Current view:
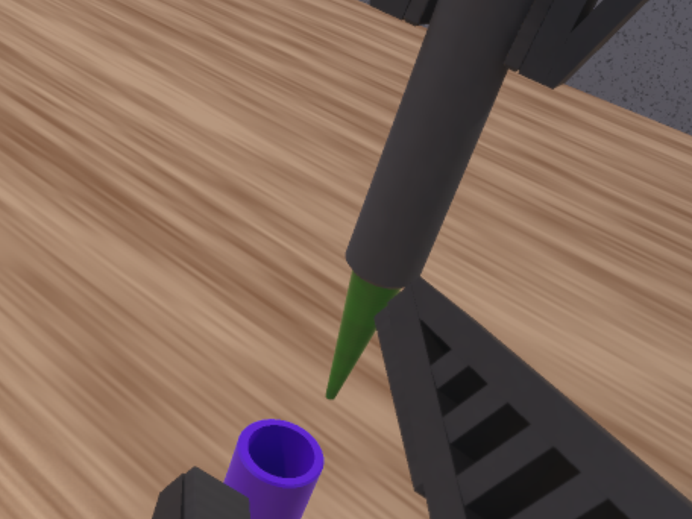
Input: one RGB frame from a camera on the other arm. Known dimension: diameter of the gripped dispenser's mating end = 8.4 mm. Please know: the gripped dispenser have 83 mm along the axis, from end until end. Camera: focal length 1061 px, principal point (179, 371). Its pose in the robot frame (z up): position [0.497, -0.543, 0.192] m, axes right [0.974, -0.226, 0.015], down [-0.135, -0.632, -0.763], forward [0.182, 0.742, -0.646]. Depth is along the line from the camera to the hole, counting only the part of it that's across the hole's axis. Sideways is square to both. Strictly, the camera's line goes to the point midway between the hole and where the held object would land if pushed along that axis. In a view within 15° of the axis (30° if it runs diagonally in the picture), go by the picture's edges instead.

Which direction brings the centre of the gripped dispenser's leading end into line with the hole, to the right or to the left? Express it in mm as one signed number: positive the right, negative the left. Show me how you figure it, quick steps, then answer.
Tip at (330, 396), hole at (281, 451)
Gap along the axis ≈ 12.8 mm
Pushed straight in, it lands at (309, 446)
Its miss has a component of 24.6 px to the right
Scale that way ≈ 5.81 px/mm
Offset = 24.6 / 5.81 = 4.2 mm
Answer: -4.2
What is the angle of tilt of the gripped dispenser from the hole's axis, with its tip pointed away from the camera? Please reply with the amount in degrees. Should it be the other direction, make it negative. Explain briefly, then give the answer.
Tip at (330, 396)
50 mm back along its center line: (437, 126)
If it were straight, that would be at (434, 143)
The difference has a component of 19.4 px further from the camera
At about 3.7 px/mm, that's 19.4 / 3.7 = 5.2 mm
Its back end leans asin(5.2 / 50) = 6° that way, so its tip points nearer to the camera
Answer: -6
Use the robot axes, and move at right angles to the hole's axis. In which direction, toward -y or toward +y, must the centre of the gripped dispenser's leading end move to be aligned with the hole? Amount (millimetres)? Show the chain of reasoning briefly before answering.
Move to the right ≈ -4.2 mm, along [0.82, -0.54, -0.18]
Move further from the camera ≈ -3.6 mm, along [0.55, 0.84, 0.03]
y: -4.2 × -0.54 + -3.6 × 0.84 = -0.8 mm
Answer: -y, 0.8 mm
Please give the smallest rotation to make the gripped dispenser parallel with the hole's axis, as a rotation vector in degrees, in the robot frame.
[5, -3, -1]
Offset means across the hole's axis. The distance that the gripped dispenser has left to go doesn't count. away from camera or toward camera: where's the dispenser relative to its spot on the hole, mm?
away from camera, 3.6 mm
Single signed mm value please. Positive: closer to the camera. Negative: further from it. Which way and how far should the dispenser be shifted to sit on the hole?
3.6
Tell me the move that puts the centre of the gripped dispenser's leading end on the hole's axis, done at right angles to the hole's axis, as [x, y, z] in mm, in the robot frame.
[-5.5, -0.8, 0.7]
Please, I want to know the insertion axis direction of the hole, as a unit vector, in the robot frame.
[-0.14, 0.12, -0.98]
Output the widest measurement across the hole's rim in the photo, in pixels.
69 px
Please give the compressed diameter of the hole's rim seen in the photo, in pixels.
50 px
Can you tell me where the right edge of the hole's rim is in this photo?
(313, 464)
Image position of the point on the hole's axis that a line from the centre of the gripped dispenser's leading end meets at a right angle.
(300, 401)
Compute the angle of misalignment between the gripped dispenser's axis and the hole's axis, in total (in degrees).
6°
